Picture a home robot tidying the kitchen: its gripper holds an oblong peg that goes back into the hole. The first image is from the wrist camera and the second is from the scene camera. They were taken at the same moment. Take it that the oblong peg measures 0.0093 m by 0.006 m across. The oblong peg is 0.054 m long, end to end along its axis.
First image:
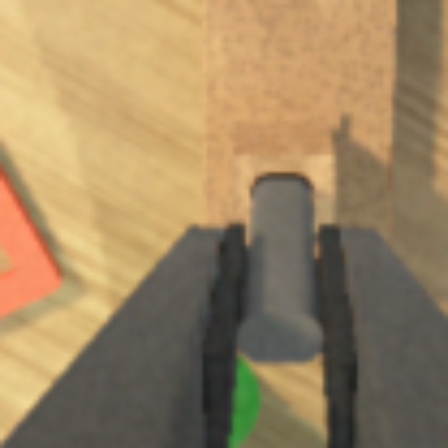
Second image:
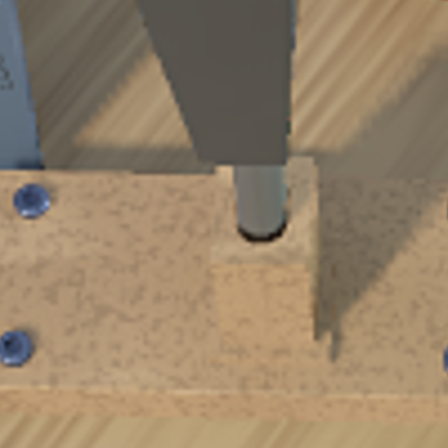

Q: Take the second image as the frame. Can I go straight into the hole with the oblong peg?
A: Yes. It's lined up and straight, so guide it straight in.
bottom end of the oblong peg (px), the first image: [282, 197]
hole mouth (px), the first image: [282, 193]
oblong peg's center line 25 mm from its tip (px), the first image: [281, 250]
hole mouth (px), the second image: [262, 209]
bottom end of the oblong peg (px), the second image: [262, 203]
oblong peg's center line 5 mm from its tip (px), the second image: [260, 183]
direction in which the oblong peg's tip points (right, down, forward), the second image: [0.01, 0.54, 0.84]
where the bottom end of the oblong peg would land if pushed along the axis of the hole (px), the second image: [263, 210]
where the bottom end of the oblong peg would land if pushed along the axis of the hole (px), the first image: [282, 194]
